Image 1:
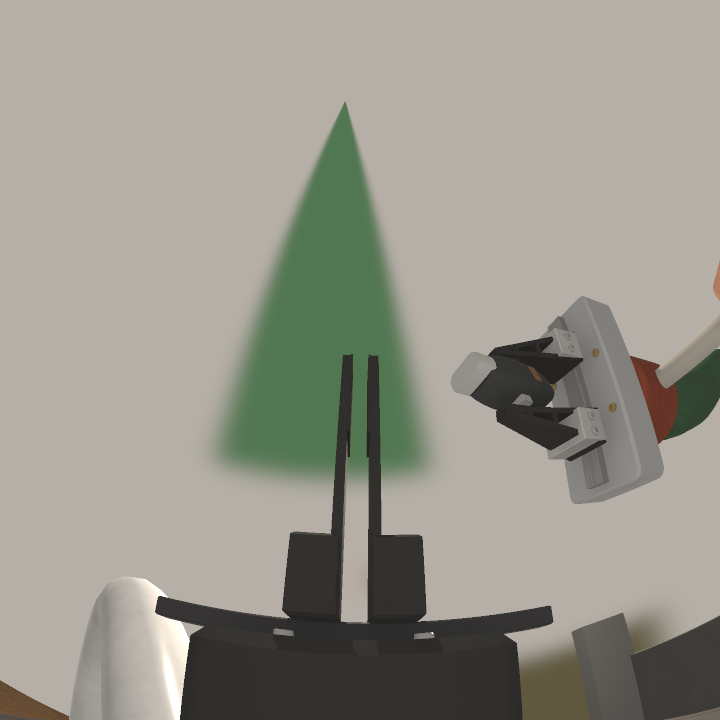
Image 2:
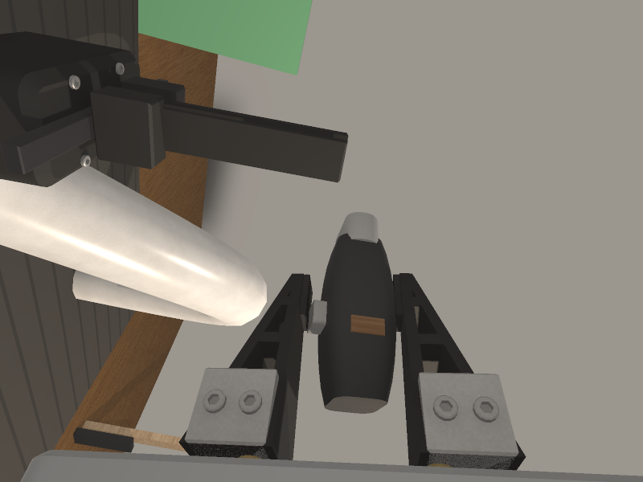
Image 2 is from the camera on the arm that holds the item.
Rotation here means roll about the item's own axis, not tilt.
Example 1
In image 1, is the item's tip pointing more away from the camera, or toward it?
Toward
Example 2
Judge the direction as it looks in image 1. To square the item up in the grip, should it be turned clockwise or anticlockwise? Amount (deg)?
Clockwise, 17°
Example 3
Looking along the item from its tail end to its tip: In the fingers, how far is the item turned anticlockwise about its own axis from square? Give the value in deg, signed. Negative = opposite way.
-17
